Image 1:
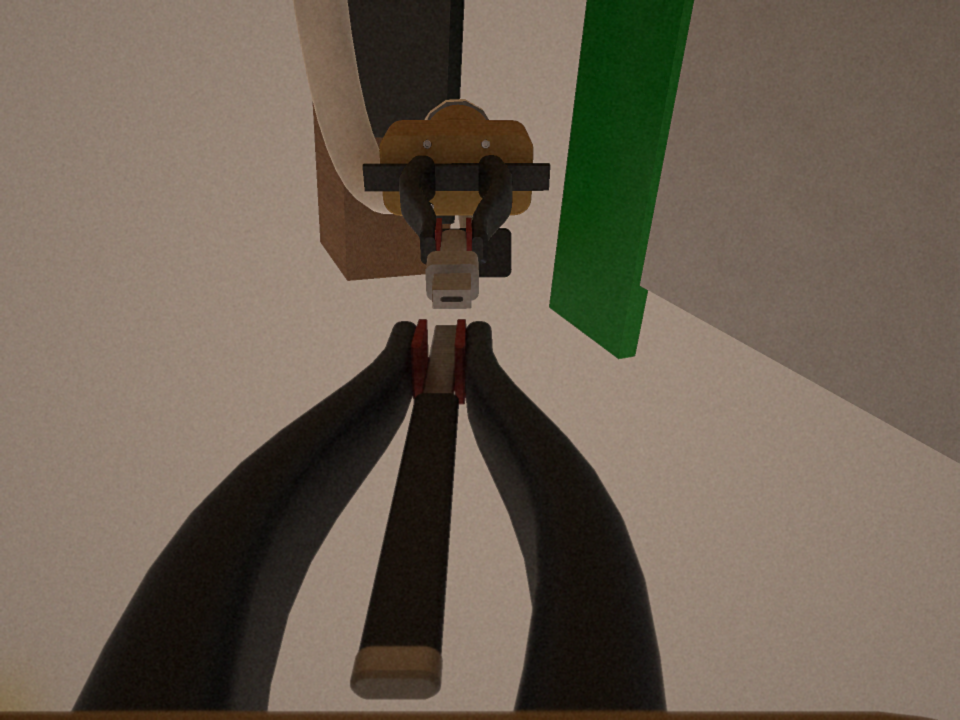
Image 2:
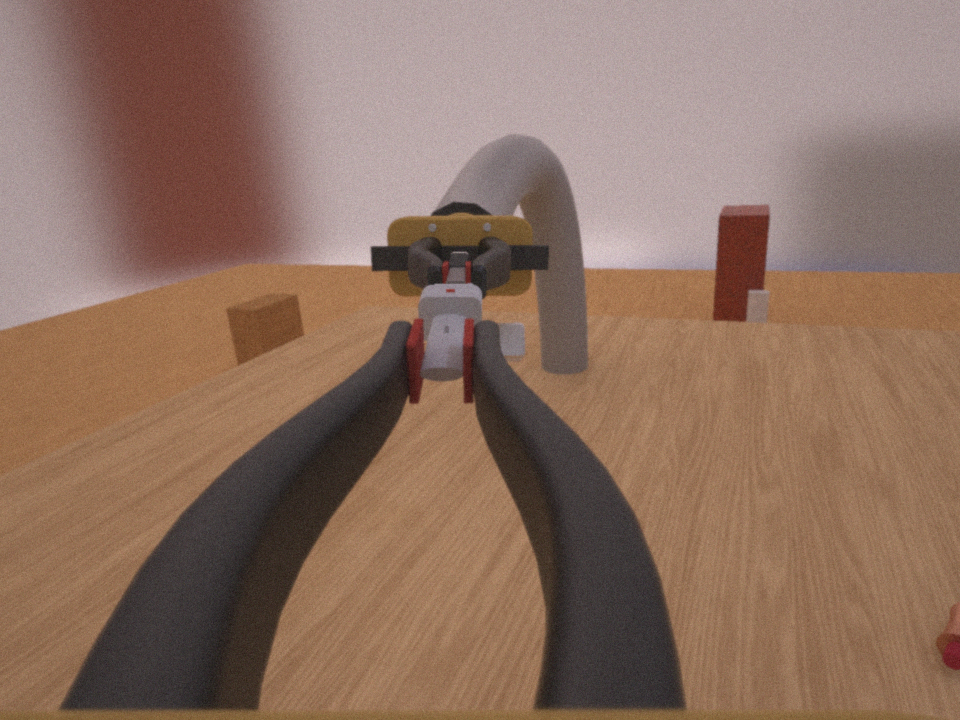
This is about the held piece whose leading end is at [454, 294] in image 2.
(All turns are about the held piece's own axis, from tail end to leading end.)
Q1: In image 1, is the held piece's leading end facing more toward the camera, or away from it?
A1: toward
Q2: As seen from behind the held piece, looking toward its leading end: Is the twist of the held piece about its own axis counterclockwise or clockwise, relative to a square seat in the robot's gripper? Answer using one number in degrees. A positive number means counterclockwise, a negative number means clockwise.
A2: 0
